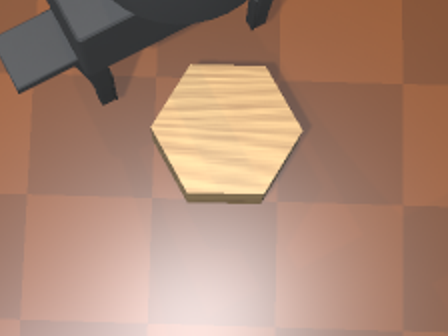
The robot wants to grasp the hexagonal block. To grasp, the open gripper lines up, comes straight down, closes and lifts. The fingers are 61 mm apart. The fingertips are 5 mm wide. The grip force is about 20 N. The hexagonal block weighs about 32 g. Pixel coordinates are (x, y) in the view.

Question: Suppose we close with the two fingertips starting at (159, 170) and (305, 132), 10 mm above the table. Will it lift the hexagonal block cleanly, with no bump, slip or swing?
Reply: Yes.
